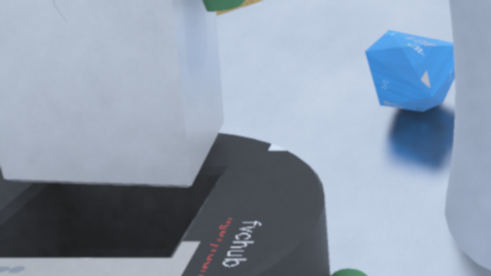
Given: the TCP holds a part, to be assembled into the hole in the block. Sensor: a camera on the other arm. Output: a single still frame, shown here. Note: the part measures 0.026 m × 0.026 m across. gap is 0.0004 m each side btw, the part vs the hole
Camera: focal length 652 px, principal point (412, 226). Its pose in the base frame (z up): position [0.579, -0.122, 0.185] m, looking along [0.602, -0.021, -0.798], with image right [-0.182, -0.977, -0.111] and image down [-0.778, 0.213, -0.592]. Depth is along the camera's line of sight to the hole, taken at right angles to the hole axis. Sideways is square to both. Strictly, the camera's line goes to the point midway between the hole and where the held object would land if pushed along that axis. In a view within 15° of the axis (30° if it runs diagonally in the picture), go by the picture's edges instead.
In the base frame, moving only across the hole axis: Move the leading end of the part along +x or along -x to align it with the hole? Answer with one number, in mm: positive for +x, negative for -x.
-12.2
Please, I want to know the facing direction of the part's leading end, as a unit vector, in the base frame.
[-0.36, 0.24, -0.90]
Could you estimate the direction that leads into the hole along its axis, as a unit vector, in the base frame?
[-0.39, 0.18, -0.90]
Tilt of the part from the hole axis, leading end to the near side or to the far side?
Far side
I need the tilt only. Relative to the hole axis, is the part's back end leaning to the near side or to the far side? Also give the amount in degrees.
3 deg to the near side
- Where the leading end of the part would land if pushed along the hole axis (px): (131, 169)
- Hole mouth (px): (104, 206)
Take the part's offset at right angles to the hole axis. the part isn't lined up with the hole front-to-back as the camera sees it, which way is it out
back, away from the camera
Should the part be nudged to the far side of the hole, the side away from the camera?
No
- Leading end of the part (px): (127, 150)
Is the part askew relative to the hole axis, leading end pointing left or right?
Left
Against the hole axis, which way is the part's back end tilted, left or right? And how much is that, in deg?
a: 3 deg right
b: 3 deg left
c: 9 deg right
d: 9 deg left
a
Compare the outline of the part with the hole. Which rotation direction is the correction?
Clockwise
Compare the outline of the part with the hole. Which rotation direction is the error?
Counterclockwise
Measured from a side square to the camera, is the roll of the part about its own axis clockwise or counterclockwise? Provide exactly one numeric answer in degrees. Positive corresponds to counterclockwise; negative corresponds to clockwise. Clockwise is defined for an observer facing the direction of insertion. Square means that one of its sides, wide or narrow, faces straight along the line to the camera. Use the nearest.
-20
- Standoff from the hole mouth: 3.3 mm
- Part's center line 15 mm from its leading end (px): (113, 59)
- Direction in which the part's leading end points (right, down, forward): [-0.07, 0.87, 0.49]
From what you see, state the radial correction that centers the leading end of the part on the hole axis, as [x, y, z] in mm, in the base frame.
[-12.2, 0.6, 5.4]
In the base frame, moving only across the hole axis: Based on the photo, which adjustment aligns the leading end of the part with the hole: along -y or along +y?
+y
